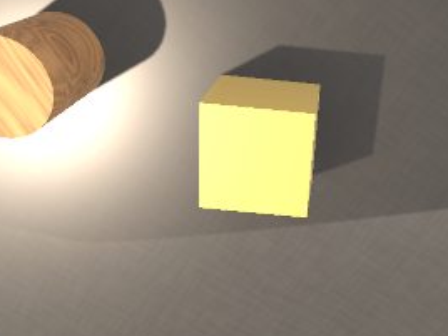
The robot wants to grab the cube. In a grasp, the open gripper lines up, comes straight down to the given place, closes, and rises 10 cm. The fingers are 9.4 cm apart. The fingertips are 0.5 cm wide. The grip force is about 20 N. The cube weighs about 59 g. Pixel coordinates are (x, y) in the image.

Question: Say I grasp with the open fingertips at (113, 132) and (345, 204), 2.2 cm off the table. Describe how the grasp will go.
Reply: It's held firmly, and lifts cleanly.
